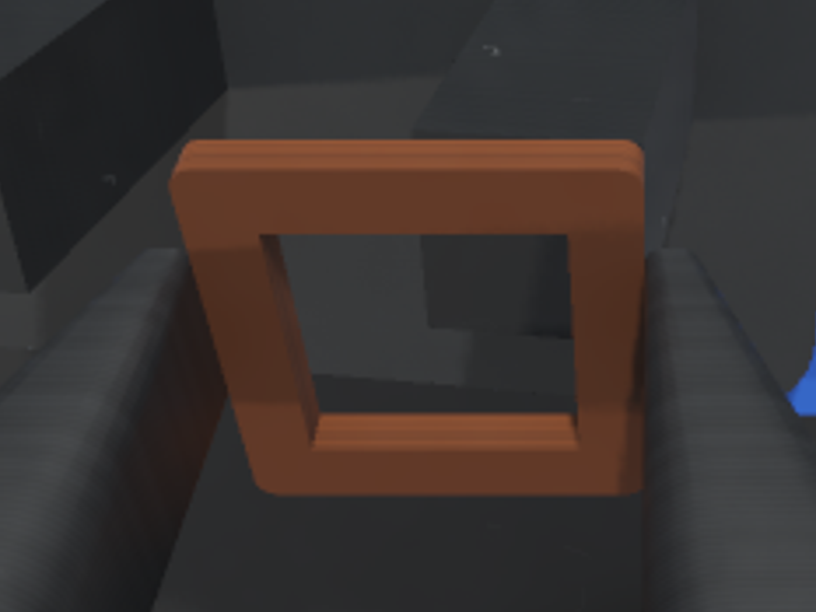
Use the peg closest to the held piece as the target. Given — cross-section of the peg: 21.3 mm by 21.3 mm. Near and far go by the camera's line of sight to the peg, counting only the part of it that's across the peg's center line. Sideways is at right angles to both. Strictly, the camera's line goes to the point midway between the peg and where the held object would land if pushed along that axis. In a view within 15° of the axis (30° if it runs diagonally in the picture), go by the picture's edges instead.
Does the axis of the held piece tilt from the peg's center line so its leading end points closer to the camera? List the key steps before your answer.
If it were straight, the held piece would be seen about 35° from end-on
It's seen about 41° from end-on
Its rear end leans 41 - 35 = 6° farther from the camera, so its leading end points closer to the camera
So: Yes
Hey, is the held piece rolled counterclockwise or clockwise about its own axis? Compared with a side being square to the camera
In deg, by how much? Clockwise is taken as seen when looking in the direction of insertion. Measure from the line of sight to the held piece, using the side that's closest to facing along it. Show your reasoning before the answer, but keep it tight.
Across its leading end, its midline runs from (228, 315) to (645, 315)
Square to the camera, that would run from (223, 276) to (639, 352)
So it's rolled about 14° counterclockwise
So: Counterclockwise, 14°
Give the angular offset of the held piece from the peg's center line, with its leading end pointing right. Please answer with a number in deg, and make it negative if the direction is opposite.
-10
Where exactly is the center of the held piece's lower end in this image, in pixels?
(436, 315)
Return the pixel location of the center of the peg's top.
(529, 241)
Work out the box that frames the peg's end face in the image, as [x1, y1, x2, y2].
[410, 129, 642, 345]
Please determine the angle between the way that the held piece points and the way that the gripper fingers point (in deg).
0°
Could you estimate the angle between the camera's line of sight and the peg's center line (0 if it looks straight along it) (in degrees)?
31°
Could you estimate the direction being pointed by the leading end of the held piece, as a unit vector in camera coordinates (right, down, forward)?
[0.00, -0.69, 0.72]
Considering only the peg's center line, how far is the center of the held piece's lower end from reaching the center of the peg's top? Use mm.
15.8 mm
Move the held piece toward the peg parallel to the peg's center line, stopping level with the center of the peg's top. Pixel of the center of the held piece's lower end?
(478, 229)
